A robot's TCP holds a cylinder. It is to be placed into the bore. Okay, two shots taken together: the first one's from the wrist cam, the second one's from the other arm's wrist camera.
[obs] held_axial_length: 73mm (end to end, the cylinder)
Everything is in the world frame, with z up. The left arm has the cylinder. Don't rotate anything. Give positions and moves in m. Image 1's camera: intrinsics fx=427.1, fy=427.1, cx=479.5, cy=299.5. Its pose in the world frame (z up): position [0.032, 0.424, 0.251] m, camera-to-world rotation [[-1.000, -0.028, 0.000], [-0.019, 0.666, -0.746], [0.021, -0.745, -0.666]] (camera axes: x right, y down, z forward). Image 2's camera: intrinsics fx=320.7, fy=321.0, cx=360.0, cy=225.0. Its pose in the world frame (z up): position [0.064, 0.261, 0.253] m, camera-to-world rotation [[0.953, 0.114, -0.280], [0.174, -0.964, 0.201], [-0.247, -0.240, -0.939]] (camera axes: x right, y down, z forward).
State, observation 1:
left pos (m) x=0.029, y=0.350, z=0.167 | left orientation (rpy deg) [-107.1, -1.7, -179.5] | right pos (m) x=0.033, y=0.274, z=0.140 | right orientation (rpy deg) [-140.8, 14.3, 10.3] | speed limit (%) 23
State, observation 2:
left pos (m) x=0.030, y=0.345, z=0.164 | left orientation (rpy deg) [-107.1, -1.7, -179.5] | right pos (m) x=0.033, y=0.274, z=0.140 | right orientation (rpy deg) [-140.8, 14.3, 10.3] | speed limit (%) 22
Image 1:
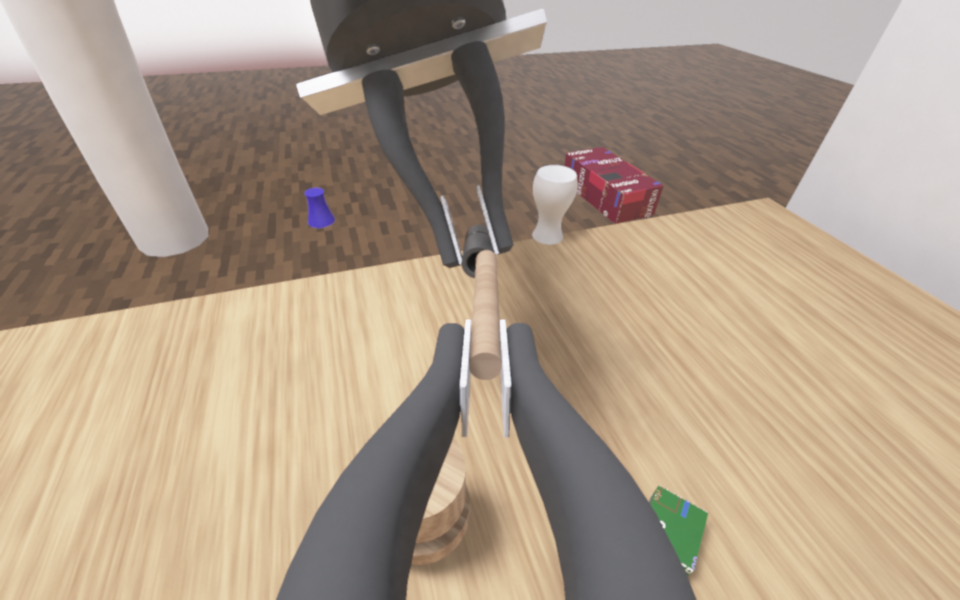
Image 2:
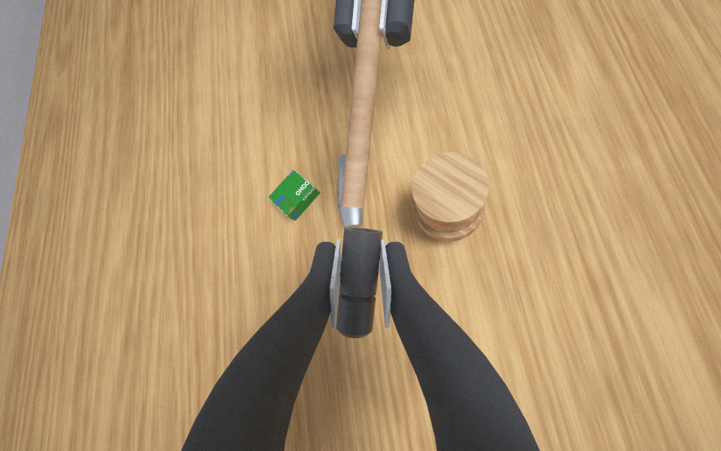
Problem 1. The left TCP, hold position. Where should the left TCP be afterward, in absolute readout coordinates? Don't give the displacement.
x=0.030, y=0.345, z=0.164
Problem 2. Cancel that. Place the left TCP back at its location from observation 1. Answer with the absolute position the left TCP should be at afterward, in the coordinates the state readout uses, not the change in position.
x=0.029, y=0.350, z=0.167
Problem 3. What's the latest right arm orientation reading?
[-140.8, 14.3, 10.3]
